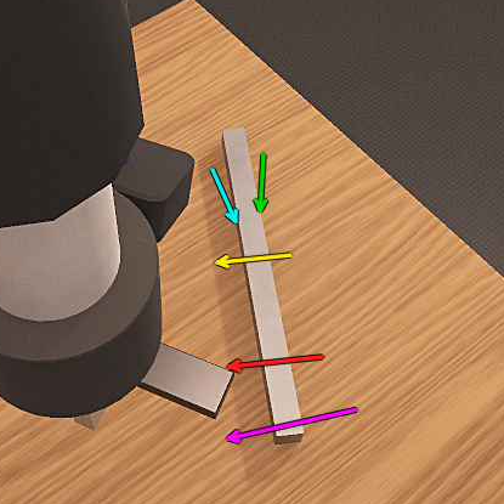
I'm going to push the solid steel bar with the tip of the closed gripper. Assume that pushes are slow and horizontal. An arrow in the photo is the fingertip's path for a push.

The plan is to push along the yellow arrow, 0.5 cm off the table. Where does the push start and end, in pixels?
From (290, 255) to (217, 262)

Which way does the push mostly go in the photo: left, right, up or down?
left

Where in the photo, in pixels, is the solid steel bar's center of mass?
(257, 270)

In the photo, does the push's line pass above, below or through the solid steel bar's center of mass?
Above it

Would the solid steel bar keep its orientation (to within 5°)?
No
